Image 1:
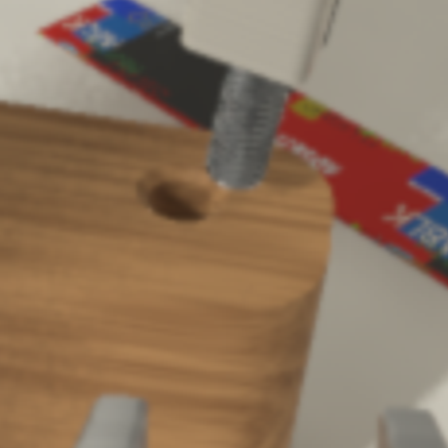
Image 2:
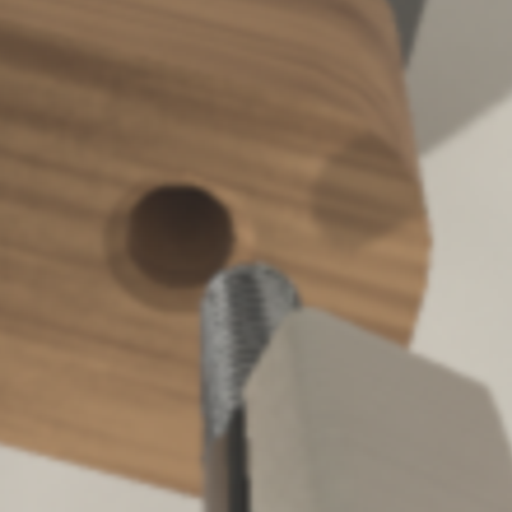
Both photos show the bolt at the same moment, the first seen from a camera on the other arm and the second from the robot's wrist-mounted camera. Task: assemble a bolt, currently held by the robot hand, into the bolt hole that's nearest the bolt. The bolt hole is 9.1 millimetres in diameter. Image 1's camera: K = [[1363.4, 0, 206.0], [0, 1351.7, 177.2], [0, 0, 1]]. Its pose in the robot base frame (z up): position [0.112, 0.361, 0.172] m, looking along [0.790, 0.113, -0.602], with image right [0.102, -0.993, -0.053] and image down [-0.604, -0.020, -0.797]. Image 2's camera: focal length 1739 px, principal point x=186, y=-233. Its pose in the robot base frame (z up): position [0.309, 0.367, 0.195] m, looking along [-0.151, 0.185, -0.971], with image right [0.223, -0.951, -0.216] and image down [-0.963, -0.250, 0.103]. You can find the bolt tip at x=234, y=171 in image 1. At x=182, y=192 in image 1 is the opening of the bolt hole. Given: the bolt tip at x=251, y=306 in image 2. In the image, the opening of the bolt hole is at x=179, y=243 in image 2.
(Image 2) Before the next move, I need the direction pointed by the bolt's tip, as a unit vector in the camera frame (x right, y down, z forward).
[0.00, -0.23, 0.97]
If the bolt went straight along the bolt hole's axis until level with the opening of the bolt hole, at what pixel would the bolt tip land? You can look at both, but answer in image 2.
x=253, y=275
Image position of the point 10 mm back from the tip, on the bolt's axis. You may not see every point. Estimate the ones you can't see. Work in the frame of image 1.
x=249, y=112
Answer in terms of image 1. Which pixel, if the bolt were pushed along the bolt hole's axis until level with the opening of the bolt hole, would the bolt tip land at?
x=230, y=204
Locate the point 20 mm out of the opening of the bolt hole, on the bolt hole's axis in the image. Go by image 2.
x=157, y=364
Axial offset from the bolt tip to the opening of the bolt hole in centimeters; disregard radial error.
0.55 cm
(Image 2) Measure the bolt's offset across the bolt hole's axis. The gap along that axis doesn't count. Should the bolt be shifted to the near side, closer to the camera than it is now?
Yes
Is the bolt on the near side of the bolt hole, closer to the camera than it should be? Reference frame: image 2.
No
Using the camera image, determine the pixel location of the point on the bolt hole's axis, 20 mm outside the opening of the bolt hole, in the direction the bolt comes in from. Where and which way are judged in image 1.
x=196, y=66
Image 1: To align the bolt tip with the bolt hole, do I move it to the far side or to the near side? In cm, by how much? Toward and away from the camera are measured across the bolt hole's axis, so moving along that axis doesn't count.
far side, 0.12 cm
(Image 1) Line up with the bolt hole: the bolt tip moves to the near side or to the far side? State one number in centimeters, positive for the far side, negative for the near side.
0.12
